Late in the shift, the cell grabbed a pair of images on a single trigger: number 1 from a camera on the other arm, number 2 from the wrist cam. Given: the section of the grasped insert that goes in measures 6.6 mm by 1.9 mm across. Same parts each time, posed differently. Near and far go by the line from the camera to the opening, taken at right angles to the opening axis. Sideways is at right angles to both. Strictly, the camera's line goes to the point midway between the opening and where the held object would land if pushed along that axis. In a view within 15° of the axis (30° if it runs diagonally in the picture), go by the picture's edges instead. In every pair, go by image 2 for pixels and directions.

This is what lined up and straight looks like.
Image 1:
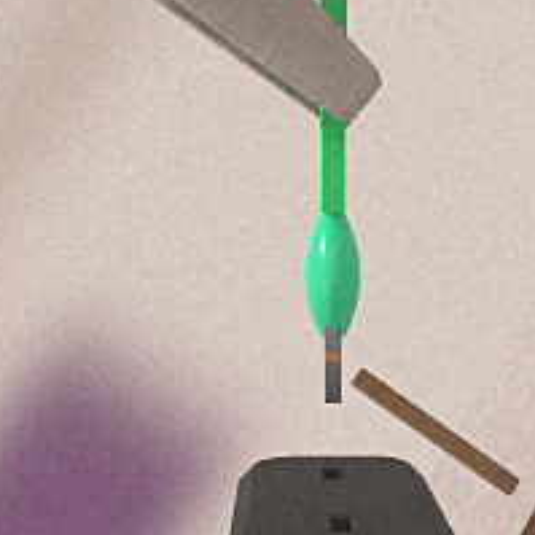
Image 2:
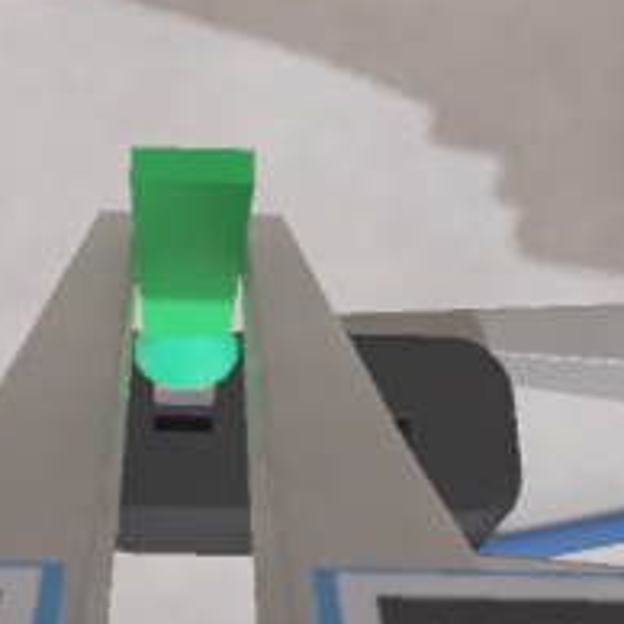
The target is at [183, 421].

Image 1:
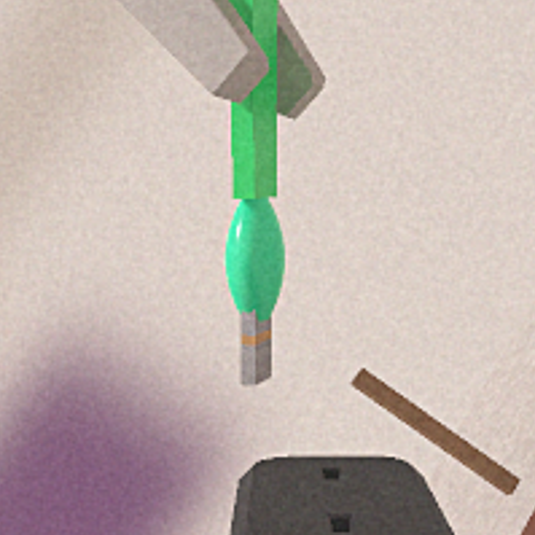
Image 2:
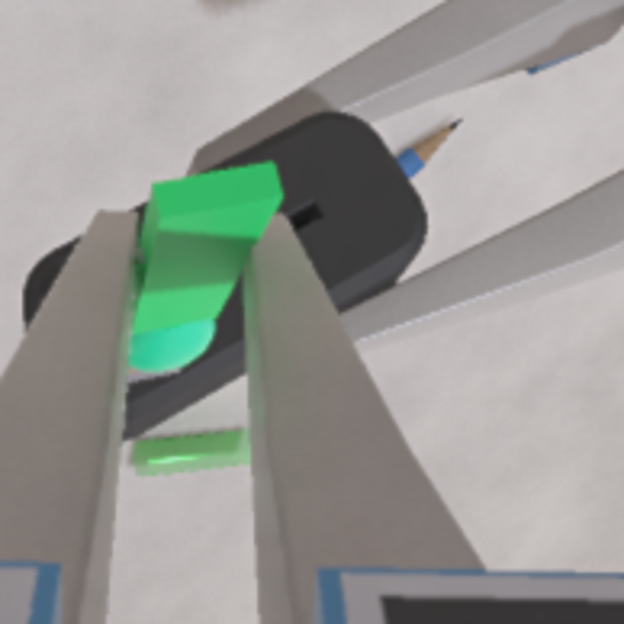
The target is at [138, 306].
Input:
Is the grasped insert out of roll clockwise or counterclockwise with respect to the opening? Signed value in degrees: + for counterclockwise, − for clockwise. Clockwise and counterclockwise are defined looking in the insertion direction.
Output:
-17
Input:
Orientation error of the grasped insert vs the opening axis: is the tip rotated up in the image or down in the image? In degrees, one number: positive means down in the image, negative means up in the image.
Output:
1
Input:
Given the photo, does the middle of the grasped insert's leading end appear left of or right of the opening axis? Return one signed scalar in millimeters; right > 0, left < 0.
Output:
1.1
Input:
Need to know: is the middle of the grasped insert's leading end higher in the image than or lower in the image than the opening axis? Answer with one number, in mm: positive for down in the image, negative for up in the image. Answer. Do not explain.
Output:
10.5
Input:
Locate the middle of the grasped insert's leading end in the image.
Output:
[149, 370]
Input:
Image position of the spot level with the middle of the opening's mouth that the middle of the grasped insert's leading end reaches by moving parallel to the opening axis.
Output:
[144, 390]
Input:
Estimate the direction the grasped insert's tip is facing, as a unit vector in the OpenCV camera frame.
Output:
[-0.14, 0.46, 0.88]

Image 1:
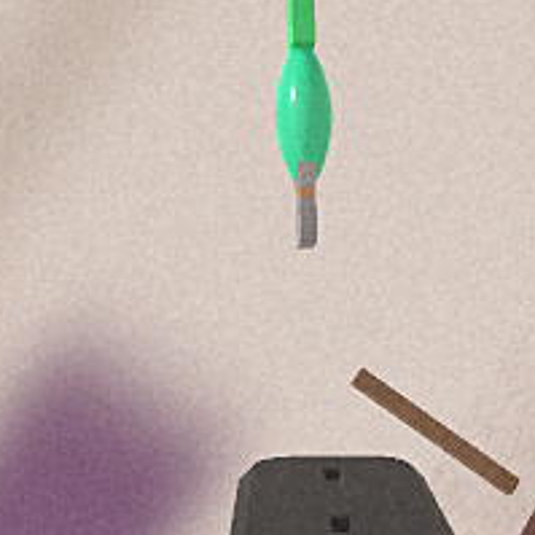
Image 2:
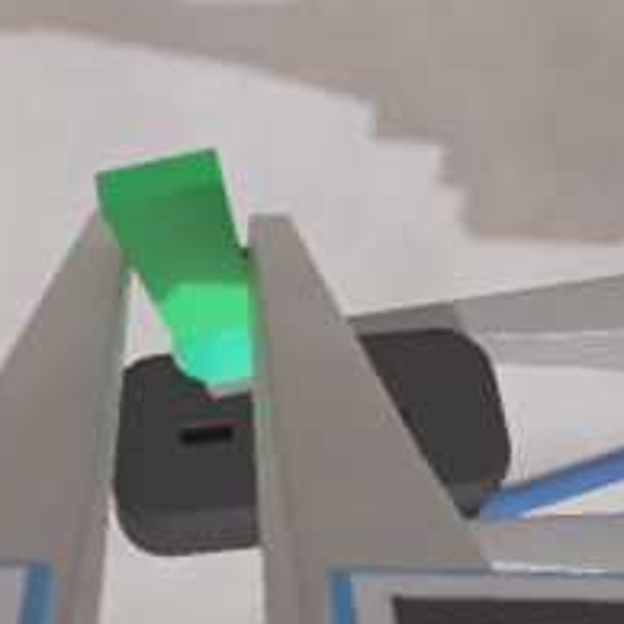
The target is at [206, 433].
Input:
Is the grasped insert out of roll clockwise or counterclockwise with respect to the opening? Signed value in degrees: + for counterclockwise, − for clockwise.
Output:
4
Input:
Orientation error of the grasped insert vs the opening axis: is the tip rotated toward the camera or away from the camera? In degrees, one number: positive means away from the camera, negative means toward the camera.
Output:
3
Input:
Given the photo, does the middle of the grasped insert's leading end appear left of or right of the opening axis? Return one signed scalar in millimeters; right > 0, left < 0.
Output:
3.4
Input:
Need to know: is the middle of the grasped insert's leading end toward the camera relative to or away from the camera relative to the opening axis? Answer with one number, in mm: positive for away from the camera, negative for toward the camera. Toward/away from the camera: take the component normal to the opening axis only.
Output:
-2.5
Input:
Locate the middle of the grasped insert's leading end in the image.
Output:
[239, 384]
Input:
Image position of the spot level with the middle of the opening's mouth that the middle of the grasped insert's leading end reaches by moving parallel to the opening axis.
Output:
[229, 455]
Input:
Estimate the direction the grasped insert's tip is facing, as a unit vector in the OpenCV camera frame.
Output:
[0.12, 0.50, 0.86]

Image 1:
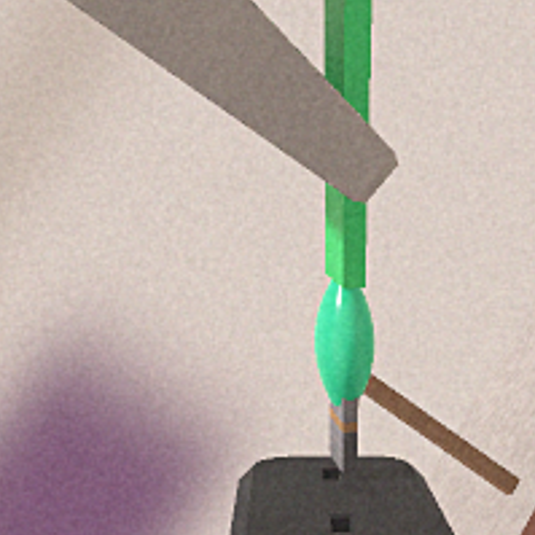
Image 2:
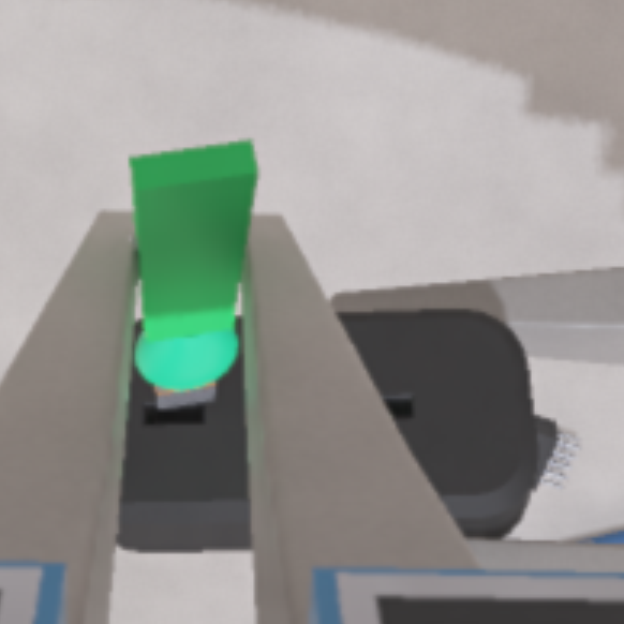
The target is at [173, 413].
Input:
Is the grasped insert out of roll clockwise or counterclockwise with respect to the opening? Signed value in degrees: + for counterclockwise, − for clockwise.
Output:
11
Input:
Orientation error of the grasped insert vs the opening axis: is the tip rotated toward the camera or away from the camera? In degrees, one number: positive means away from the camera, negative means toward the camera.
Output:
4
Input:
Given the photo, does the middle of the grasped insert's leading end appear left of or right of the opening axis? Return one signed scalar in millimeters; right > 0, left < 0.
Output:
1.9
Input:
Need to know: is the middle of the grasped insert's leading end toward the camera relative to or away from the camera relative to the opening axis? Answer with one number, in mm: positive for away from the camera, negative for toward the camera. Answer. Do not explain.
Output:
0.5
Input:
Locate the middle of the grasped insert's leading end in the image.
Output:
[184, 396]
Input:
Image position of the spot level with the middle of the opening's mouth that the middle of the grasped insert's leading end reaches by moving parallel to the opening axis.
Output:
[186, 401]
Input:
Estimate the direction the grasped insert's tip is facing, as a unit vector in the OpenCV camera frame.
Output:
[-0.04, 0.54, 0.84]
